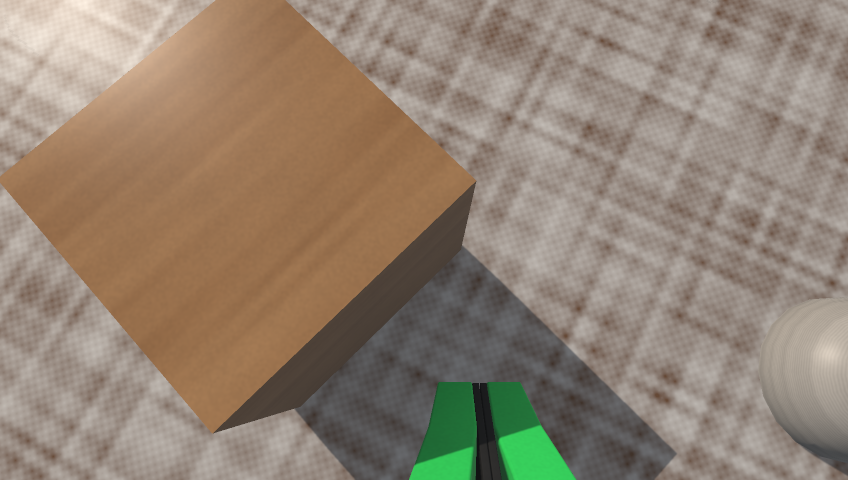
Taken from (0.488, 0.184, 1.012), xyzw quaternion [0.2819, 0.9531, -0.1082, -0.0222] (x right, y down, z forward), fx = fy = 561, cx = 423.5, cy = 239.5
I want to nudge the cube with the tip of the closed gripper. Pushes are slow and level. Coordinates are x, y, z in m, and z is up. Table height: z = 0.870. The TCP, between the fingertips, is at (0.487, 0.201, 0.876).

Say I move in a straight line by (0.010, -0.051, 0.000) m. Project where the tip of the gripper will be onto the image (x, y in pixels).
(328, 266)

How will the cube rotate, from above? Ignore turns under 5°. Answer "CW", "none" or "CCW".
none
